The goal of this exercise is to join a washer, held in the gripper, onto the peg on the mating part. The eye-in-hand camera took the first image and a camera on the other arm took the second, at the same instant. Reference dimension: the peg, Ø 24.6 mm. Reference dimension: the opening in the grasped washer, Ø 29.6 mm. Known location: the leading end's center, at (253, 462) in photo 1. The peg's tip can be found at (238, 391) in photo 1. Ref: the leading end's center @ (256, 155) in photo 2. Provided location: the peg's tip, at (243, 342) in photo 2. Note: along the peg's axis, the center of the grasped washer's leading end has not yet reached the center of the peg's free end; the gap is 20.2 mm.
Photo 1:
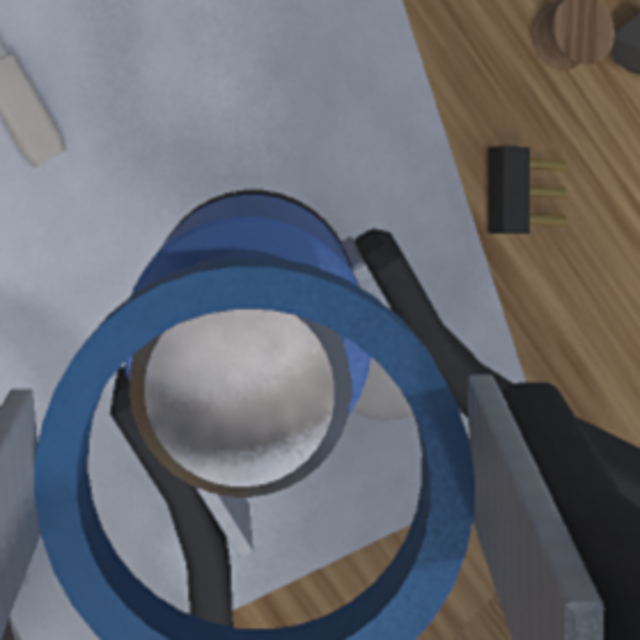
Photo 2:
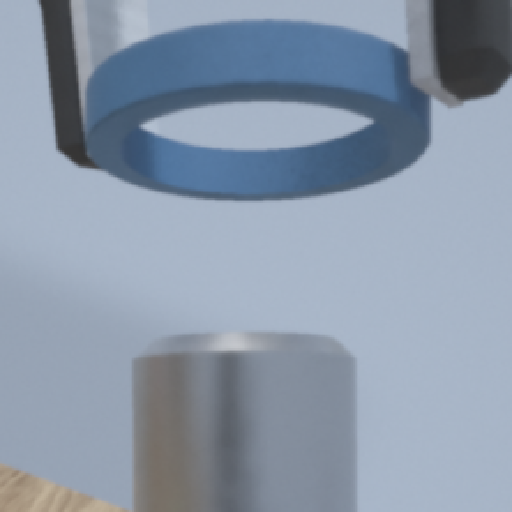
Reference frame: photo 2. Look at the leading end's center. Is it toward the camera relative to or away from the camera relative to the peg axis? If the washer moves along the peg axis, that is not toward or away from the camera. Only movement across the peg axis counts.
Toward
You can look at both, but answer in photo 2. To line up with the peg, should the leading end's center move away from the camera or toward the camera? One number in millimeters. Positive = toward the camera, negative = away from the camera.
-2
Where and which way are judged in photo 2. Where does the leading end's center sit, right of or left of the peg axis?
Right
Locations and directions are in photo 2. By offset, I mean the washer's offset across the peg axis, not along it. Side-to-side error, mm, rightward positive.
2 mm
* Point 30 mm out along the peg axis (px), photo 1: (223, 500)
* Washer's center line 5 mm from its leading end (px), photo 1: (251, 483)
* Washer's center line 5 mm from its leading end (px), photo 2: (256, 109)
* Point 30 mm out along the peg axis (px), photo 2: (241, 71)
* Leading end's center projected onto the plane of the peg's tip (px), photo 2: (257, 340)
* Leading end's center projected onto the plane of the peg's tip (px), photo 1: (258, 396)
